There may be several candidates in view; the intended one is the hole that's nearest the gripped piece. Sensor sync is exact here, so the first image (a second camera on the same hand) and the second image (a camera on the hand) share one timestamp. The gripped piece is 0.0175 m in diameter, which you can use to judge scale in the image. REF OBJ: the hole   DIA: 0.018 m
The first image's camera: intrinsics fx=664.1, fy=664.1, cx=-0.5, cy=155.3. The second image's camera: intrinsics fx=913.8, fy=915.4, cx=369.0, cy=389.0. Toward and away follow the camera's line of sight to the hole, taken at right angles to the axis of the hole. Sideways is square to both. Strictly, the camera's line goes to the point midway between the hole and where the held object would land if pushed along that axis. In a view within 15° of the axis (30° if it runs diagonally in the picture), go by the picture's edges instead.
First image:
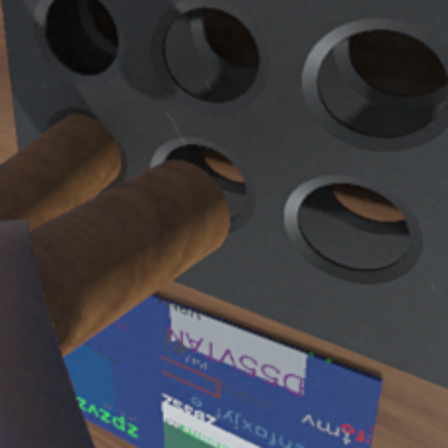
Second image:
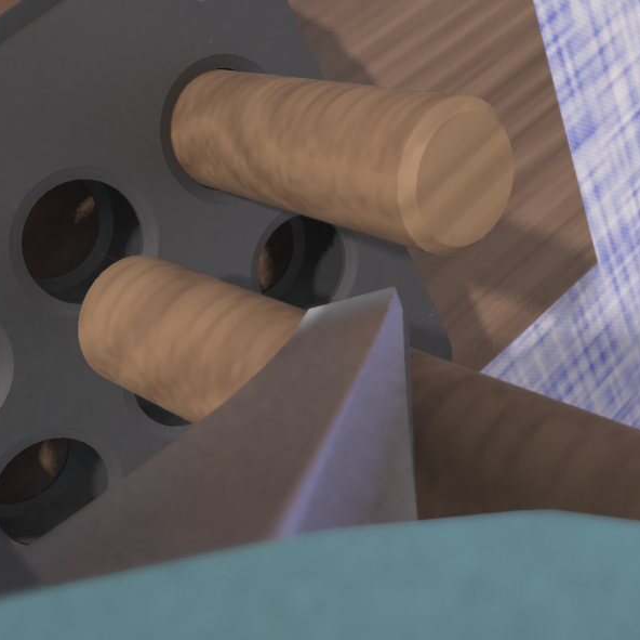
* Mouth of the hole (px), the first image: [200, 187]
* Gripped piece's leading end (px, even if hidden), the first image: [188, 205]
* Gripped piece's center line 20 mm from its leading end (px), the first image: [116, 248]
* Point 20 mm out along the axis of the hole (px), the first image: [150, 241]
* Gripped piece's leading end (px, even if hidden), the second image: [130, 317]
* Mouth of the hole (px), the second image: [87, 244]
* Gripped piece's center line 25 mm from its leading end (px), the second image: [256, 371]
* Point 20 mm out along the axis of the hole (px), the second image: [149, 274]
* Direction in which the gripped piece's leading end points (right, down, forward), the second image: [-0.75, -0.30, 0.59]
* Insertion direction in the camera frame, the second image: [-0.61, -0.31, 0.73]
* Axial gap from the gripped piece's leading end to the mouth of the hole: 14.1 mm
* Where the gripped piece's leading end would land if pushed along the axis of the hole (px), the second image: [89, 292]
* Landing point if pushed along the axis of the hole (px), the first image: [222, 167]

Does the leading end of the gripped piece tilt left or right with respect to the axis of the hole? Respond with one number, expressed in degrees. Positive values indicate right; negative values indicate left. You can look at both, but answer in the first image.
10

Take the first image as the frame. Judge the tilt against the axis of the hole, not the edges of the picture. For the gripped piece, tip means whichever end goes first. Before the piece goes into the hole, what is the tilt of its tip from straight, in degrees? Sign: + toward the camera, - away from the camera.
-3°

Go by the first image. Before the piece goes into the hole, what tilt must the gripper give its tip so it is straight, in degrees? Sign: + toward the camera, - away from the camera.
+3°

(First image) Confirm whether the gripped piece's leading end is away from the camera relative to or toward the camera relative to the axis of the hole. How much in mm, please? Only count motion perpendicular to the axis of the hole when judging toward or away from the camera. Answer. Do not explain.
7.1 mm toward

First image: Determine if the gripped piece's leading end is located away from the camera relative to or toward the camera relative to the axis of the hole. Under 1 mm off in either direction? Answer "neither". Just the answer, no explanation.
Toward

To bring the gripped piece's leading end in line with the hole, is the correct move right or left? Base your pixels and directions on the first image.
Left

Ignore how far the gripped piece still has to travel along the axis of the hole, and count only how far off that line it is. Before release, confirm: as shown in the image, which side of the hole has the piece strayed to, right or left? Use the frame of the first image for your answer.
Right
